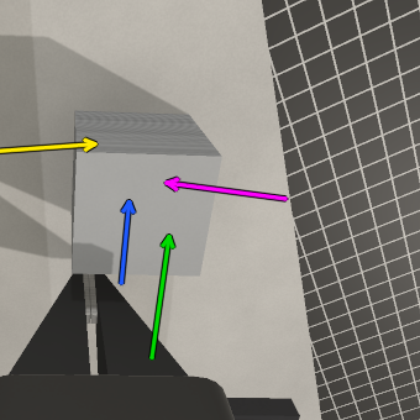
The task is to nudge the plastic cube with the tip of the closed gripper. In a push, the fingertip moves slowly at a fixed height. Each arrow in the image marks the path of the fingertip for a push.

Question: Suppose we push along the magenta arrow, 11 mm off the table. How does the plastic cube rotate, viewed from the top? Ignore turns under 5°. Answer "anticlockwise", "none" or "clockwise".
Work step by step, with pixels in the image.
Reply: The push goes from (285, 198) to (167, 182).
In the image, it goes mostly left.
The center of mass is at (134, 189). Projected to the push's height, it's at (131, 178).
The push's line passes through the center of mass.
Pushing left, through the center of mass, slides it with almost no turn.
Answer: none
